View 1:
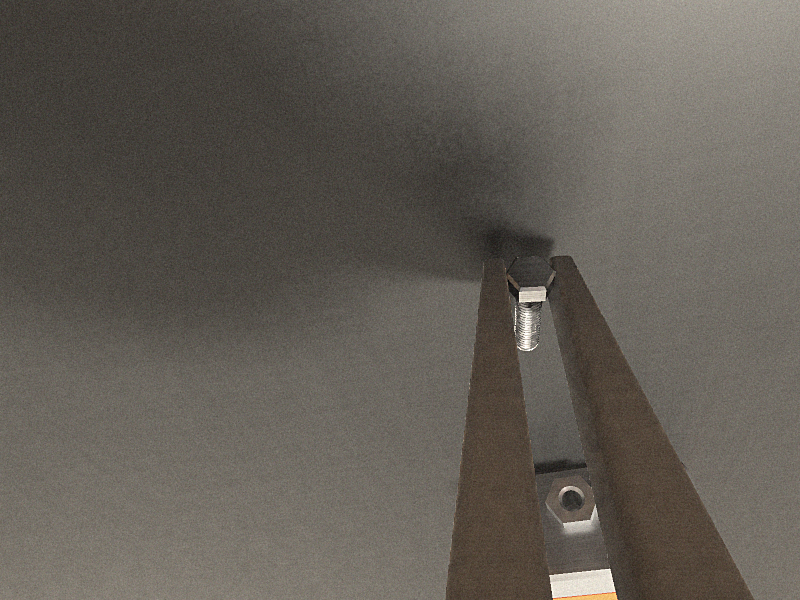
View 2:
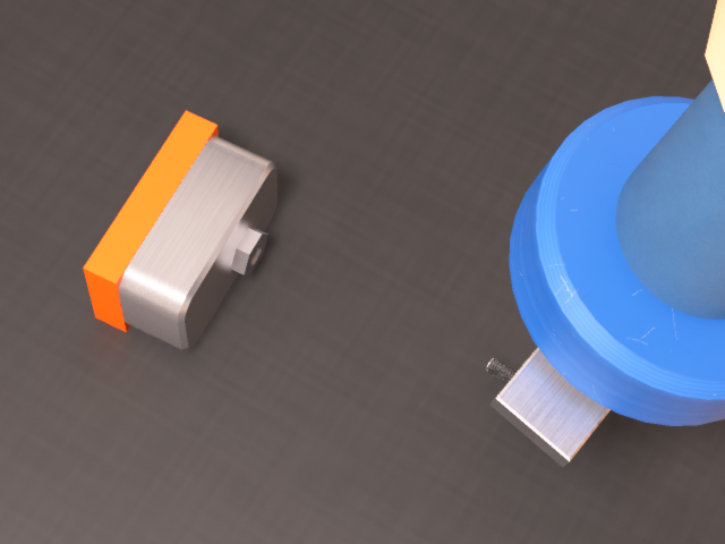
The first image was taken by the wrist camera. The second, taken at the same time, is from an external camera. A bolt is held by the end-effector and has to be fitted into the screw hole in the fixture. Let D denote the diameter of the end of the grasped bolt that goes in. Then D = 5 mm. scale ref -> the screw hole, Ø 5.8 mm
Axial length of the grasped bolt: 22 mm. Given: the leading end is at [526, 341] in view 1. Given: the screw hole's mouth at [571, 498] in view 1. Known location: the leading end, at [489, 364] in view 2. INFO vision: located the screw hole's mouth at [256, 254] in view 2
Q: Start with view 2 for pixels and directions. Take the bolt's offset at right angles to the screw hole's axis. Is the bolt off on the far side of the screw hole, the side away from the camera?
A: Yes
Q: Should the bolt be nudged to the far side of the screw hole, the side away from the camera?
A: No
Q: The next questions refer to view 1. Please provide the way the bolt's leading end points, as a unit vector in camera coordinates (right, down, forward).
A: [0.13, 0.61, 0.78]
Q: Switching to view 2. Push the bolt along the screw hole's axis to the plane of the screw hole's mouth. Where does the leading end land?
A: [260, 256]
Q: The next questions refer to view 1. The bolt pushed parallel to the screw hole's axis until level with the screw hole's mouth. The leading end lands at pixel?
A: [560, 483]
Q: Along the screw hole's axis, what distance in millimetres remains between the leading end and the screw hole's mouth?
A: 76 mm
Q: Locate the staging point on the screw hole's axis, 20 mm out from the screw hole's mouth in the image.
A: [565, 472]
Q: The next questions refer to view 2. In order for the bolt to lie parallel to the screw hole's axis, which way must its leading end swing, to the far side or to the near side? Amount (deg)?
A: near side, 6 degrees
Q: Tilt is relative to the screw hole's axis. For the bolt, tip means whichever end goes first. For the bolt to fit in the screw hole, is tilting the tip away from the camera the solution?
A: No
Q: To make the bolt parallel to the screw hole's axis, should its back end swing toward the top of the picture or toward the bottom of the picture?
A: up
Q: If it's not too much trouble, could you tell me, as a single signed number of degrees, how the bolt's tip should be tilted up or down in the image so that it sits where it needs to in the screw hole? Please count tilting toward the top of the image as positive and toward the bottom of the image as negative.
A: -7°
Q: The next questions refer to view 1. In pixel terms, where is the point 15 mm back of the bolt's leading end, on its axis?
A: [529, 295]
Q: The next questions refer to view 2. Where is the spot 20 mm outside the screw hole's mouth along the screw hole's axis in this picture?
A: [315, 282]
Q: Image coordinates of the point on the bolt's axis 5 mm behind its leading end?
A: [503, 373]
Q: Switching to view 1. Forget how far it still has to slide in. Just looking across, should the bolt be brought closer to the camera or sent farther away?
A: closer
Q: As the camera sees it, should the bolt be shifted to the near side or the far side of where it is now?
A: the near side
